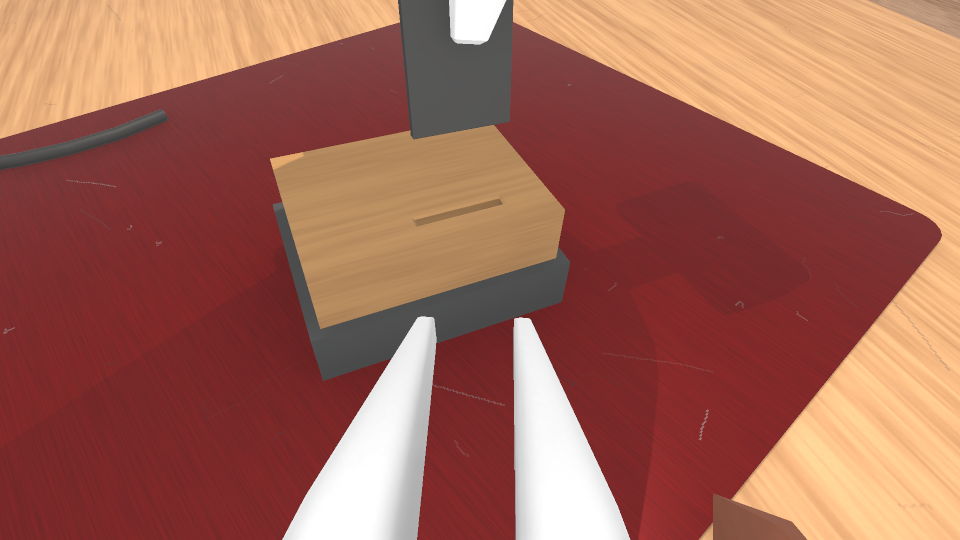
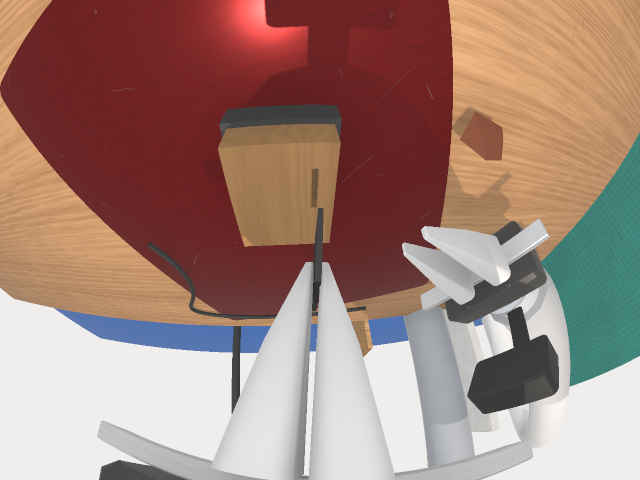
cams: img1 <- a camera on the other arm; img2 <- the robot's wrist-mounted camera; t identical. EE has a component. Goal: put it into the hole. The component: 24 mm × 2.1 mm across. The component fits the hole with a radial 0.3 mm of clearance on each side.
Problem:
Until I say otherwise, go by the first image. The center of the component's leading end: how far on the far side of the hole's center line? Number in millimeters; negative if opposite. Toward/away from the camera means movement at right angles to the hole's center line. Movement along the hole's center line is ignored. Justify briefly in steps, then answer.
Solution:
The first image: leading end at (461, 129), hole at (459, 210)
The second image: leading end at (318, 228), hole at (314, 190)
Let g be the gap along the axis, d the offset away from the first image's camera, and s the offset to the right in the first image
s ≈ 0.2 mm
In the first image it looks 19.0 mm out along the axis: 0.77 g + 0.64 d = 19.0
In the second image it looks 16.0 mm out along the axis: 0.66 g - 0.37 d - 0.66 s = 16.0
Solving: g = 24.5 mm, d = 0.2 mm
So: 0.2
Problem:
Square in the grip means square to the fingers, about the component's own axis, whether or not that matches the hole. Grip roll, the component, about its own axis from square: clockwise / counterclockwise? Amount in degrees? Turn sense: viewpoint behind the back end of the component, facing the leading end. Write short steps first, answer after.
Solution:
Across its leading end, its midline runs from (412, 138) to (507, 120)
Square in the fingers, that would run from (413, 140) to (505, 118)
So it's rolled about 6° clockwise
So: clockwise, 6°
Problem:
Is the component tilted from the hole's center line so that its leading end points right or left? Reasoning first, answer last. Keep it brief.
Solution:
Leading end at (461, 129)
10 mm back along its center line: (460, 87)
If it were straight, that would be at (461, 89)
The difference has a component of 1.7 px left
At about 4.5 px/mm, that's 1.7 / 4.5 = 0.4 mm
Its back end leans asin(0.4 / 10) = 2° that way, so its leading end points right
So: right
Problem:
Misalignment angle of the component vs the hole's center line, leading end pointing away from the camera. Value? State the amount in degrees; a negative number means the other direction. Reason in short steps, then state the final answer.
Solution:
If it were straight, the component would be seen about 59° from end-on
It's seen about 65° from end-on
Its back end leans 65 - 59 = 6° farther from the camera, so its leading end points closer to the camera
So: -6
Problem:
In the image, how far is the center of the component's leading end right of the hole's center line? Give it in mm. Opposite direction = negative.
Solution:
0.2
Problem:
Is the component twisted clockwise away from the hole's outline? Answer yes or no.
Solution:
Yes
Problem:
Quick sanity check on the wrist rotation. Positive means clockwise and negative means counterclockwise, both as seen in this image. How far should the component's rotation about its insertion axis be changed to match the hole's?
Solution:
-2°
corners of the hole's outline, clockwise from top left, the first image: (414, 218), (499, 196), (503, 202), (417, 224)
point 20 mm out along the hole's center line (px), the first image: (460, 146)
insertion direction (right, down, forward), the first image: [-0.03, 0.69, 0.72]
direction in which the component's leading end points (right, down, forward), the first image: [0.01, 0.77, 0.64]
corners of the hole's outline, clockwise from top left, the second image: (312, 169), (318, 169), (316, 208), (311, 208)
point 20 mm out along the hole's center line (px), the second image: (317, 220)
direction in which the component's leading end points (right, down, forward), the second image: [0.03, -0.78, 0.62]
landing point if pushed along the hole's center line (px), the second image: (314, 189)
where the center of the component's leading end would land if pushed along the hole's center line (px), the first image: (460, 210)
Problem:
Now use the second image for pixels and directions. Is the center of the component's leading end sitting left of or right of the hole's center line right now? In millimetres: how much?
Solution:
0.0 mm
